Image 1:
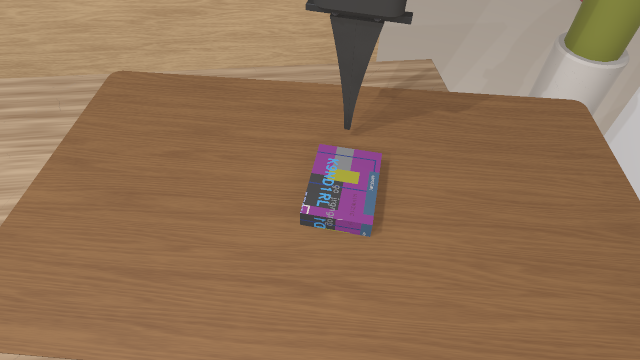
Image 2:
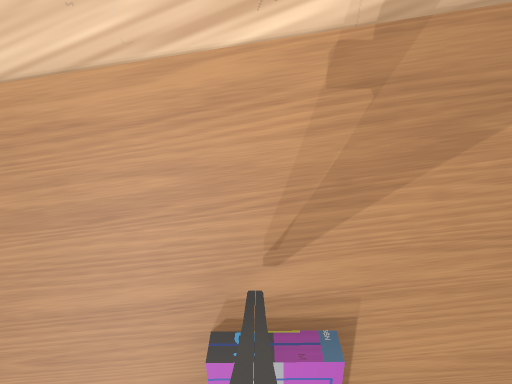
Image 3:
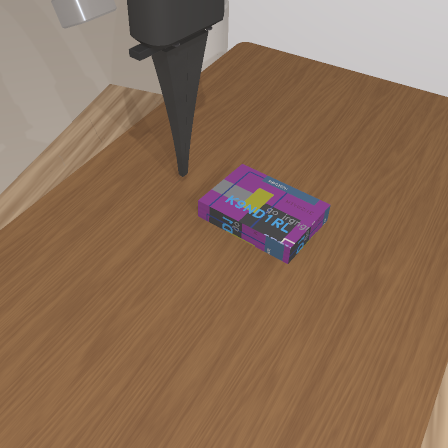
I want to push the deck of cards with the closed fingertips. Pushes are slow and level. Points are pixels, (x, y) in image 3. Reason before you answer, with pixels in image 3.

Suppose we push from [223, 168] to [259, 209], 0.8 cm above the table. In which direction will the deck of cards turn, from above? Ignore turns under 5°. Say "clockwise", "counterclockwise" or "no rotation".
Center of mass: [263, 210]
Looking along the push, its line passes 0.1 cm right of the center of mass.
That leaves almost no lever to turn it.
Answer: no rotation
